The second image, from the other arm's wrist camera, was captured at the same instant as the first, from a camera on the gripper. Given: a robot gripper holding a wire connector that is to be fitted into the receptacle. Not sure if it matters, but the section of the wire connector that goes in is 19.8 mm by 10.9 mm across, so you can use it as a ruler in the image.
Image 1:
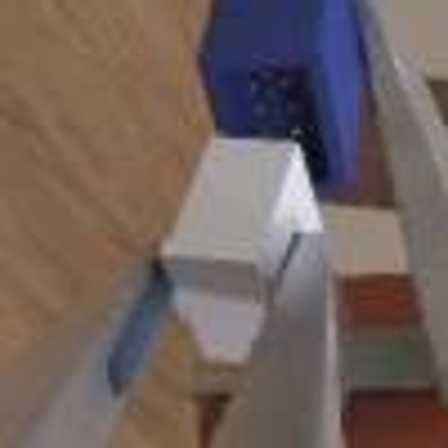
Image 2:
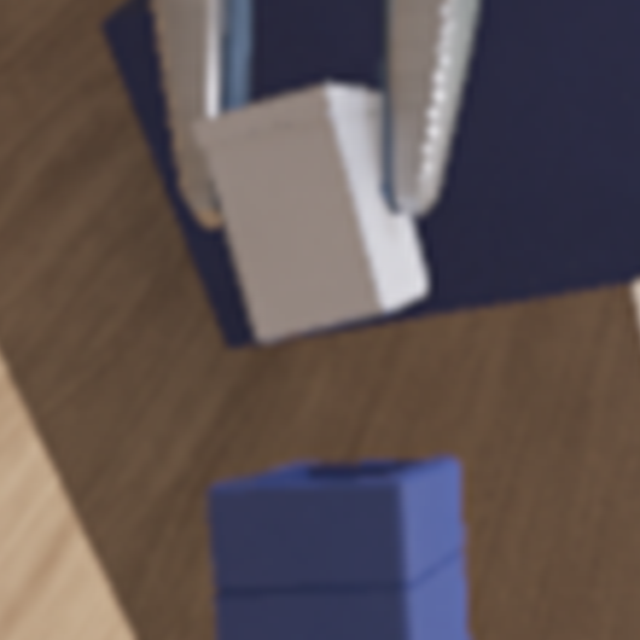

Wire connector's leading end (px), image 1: (272, 191)
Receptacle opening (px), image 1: (276, 128)
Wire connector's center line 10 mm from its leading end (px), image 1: (249, 256)
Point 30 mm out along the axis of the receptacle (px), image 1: (248, 301)
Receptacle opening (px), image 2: (340, 470)
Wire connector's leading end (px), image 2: (348, 315)
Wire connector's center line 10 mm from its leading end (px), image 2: (317, 202)
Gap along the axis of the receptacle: 13 mm
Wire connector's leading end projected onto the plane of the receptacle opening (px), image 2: (357, 468)
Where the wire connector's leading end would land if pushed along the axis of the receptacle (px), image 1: (283, 119)
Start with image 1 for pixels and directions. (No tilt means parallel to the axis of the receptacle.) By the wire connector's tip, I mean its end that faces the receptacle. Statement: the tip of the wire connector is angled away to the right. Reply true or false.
true
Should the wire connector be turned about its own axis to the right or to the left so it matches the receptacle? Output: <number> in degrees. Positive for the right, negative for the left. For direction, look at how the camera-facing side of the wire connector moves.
0
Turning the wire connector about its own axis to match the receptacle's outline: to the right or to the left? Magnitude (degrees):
0°
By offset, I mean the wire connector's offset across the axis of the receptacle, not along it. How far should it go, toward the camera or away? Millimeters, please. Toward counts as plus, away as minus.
-2 mm
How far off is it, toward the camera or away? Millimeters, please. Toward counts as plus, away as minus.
+2 mm
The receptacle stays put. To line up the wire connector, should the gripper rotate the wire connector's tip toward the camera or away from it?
Rotate the tip 9° away from the camera.
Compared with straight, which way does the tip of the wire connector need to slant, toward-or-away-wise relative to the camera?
Away from the camera
